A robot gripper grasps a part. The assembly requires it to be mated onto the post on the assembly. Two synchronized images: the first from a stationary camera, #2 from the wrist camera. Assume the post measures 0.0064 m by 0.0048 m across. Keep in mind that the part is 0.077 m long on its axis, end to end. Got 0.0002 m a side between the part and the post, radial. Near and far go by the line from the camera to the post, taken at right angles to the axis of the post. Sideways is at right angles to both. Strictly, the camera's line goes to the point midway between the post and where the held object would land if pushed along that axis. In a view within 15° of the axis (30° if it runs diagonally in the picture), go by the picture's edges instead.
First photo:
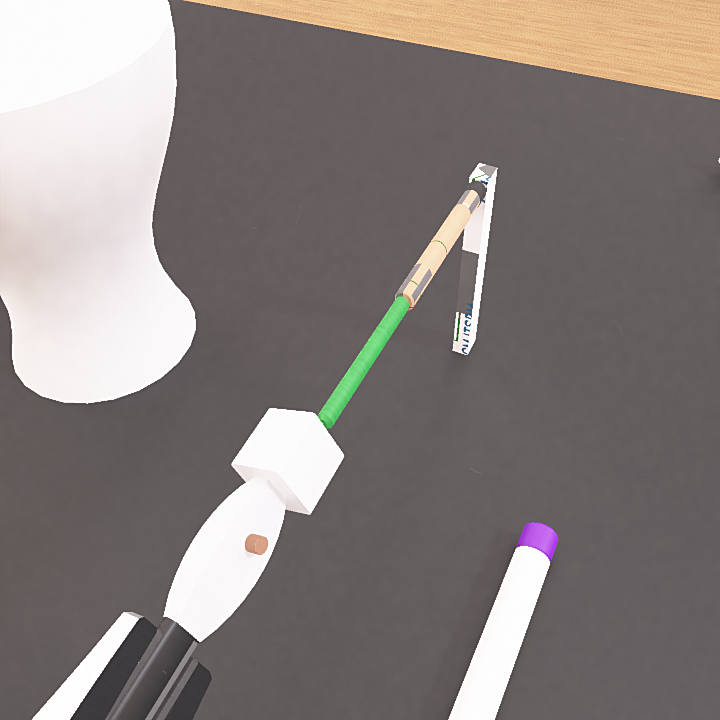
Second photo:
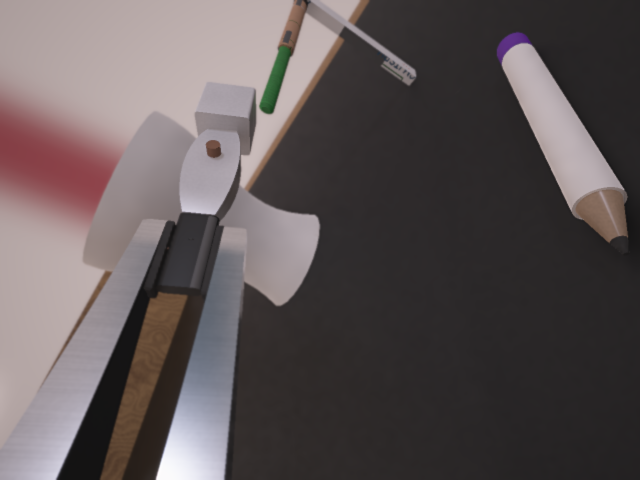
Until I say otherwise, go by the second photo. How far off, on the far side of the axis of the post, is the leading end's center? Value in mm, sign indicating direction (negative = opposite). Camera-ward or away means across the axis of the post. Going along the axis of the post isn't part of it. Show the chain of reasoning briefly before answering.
The second photo: leading end at [232, 104], post at [266, 110]
The first photo: leading end at [307, 432], post at [322, 424]
Let g be the gap along the axis, d the offset away from the second photo's camera, and s the offset to the right in the second photo
s ≈ -12.3 mm
In the second photo it looks 2.5 mm out along the axis: 0.55 g + 0.83 d + 0.06 s = 2.5
In the first photo it looks 3.9 mm out along the axis: 0.86 g + 0.24 d + 0.45 s = 3.9
Solving: g = 12.1 mm, d = -4.1 mm
=> -4.1
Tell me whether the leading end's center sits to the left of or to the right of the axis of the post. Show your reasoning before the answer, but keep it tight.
Leading end at [232, 104], post at [266, 110]
Gap along the axis ≈ 12.1 mm
Pushed straight on, it lands at [239, 87]
Its miss has a component of 32.6 px left
Scale that way ≈ 2.65 px/mm
Offset = 32.6 / 2.65 = 12.3 mm
=> left
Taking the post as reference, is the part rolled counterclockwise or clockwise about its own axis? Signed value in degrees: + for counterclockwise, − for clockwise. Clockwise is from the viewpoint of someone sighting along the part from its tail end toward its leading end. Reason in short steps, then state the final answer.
Across its leading end, its midline runs from [208, 101] to [256, 107]
Matched to the post, that would run from [209, 92] to [254, 115]
So it's rolled about 24° counterclockwise
=> 24
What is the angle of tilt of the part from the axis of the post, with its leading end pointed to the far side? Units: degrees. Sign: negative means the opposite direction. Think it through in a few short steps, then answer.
If it were straight, the part would be seen about 34° from end-on
It's seen about 35° from end-on
Its tail end leans 35 - 34 = 1° to the far side, so its leading end points to the near side
=> -1
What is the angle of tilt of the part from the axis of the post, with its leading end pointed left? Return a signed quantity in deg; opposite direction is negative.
4
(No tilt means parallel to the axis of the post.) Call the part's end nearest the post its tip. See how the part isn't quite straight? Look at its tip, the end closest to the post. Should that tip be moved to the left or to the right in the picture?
Right
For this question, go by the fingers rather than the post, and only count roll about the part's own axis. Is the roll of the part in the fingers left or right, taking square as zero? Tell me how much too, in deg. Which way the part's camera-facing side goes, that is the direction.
0°
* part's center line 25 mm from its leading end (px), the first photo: [255, 513]
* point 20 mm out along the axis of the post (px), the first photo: [286, 479]
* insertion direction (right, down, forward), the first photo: [0.44, -0.67, 0.60]
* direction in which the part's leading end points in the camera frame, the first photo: [0.44, -0.71, 0.54]
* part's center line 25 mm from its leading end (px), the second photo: [219, 148]
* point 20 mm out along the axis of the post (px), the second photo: [256, 139]
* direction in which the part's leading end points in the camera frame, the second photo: [0.02, -0.80, 0.60]
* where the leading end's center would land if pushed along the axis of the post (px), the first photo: [329, 398]
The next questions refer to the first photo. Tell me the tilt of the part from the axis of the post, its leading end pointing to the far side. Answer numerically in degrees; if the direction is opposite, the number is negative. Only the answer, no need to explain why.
-4
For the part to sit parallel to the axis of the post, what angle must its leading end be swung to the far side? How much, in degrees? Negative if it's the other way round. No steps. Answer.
4
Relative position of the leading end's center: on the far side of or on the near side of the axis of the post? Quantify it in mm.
near side, 12.8 mm
